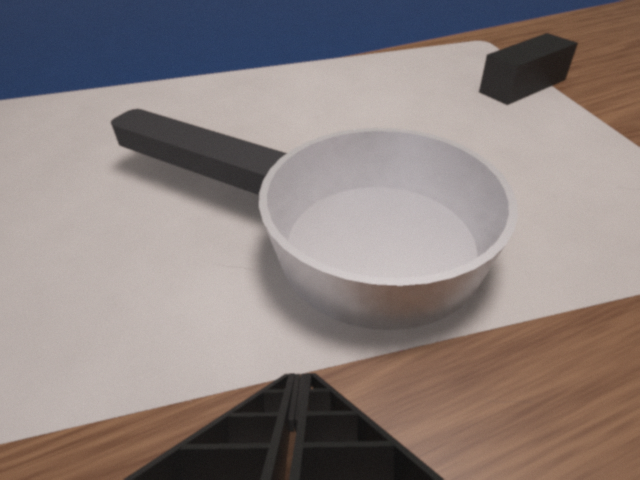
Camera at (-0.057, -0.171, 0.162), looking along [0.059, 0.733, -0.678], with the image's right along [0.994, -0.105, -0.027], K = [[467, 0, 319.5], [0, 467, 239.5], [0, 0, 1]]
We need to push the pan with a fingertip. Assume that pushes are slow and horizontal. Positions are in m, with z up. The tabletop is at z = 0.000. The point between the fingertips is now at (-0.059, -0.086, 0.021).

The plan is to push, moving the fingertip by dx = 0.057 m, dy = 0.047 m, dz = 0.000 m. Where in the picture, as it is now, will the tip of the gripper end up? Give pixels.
(428, 262)

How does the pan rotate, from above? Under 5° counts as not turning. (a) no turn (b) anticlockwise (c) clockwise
b
